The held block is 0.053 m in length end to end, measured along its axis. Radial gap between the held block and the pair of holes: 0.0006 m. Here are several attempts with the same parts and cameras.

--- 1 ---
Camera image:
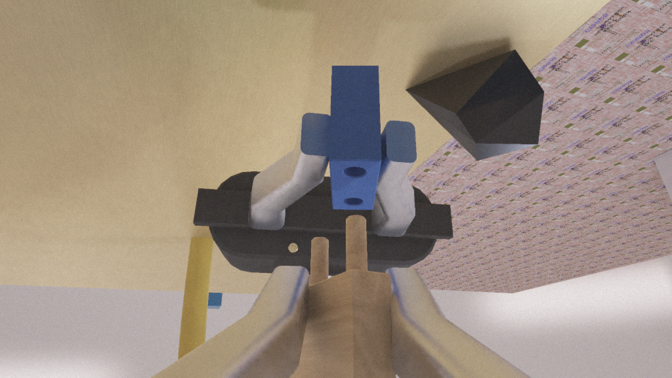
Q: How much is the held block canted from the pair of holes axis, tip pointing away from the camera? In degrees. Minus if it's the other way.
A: -1
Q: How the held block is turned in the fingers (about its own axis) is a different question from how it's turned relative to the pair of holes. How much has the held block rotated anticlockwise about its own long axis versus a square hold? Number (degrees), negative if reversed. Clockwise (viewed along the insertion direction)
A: -29
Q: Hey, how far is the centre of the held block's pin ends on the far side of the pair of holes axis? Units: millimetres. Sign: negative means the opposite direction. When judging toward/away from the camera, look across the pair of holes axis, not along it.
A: -4.3
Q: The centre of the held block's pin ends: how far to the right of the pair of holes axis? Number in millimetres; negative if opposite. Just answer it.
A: -5.1

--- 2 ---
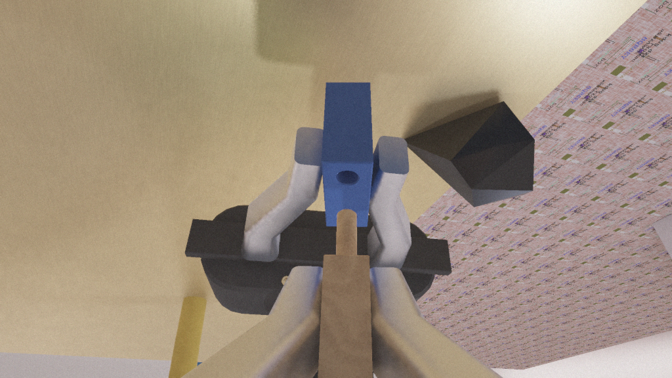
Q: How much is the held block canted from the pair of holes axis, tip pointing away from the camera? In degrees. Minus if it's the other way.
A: 0
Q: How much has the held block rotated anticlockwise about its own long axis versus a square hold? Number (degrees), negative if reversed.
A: 0
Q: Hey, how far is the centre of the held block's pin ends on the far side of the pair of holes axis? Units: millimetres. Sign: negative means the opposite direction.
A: 0.0
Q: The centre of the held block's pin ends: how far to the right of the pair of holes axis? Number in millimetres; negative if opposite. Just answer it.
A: 0.0

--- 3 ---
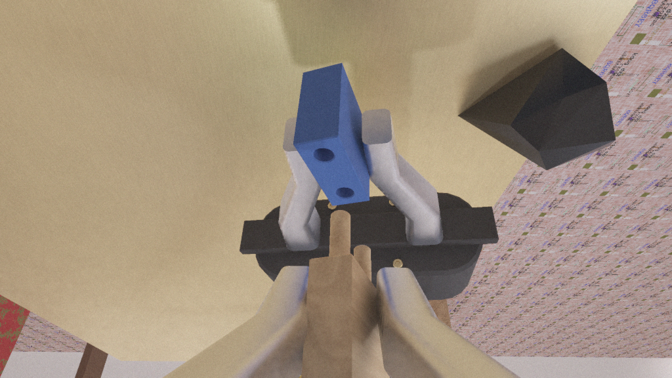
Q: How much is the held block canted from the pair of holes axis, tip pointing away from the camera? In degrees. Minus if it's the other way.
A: 0
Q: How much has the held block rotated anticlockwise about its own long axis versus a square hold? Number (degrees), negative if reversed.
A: +18
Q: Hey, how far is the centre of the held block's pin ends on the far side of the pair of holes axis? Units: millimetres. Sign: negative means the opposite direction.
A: -1.8
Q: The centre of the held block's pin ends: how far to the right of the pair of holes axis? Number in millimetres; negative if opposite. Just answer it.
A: +6.1

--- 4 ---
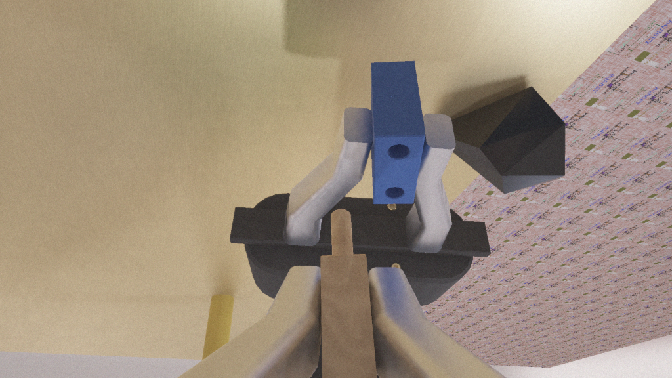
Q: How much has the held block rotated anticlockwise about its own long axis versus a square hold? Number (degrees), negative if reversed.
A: 0
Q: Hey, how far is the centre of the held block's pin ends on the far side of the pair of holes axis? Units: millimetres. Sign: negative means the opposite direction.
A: +0.3
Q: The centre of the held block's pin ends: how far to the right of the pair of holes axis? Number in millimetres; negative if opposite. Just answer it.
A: -17.6

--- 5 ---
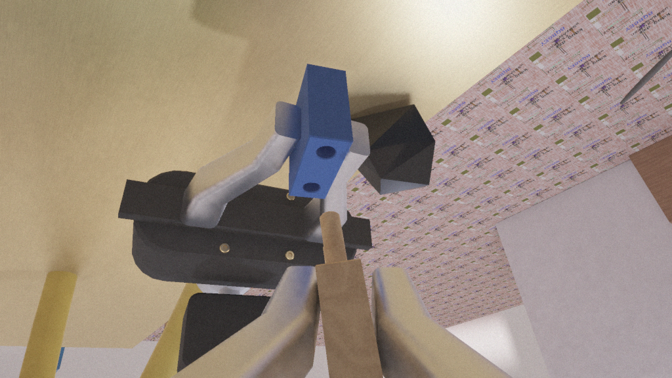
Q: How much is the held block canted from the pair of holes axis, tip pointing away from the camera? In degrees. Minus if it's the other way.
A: -3
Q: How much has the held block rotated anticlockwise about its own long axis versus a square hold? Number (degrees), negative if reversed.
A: 0
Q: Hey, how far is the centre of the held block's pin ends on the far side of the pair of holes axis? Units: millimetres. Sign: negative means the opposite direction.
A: -9.5
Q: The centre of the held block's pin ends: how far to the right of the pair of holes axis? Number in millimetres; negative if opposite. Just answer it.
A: +2.9
